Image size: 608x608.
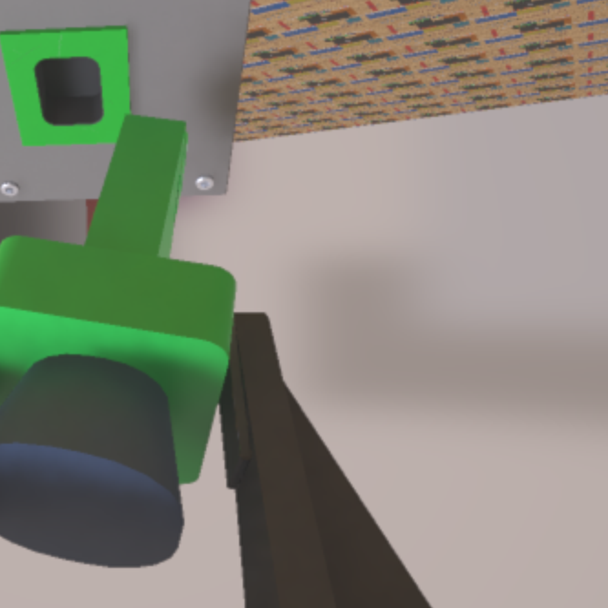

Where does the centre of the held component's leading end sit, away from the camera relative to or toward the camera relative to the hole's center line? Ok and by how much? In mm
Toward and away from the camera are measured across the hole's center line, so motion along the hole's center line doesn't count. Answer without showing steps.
1.1 mm toward
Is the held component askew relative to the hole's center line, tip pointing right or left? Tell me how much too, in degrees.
11° right
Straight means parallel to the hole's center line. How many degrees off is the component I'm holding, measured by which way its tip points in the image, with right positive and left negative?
11°
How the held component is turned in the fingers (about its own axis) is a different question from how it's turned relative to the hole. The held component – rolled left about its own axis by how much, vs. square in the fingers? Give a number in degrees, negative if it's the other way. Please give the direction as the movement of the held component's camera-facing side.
-1
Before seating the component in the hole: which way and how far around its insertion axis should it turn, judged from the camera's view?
counterclockwise 3°
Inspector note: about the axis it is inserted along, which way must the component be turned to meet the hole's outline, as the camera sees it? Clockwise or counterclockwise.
counterclockwise
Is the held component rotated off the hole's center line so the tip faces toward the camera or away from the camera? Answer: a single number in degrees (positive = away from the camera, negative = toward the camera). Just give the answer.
8
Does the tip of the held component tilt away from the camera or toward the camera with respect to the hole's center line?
away
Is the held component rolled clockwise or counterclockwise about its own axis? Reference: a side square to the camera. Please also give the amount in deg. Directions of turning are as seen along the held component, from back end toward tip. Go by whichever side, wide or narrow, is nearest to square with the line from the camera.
7° counterclockwise
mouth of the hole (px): [70, 93]
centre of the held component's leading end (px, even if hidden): [157, 155]
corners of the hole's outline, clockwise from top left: [33, 59], [98, 56], [103, 123], [44, 125]
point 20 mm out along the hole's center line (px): [65, 167]
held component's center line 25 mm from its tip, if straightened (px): [162, 266]
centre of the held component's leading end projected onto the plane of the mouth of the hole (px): [155, 89]
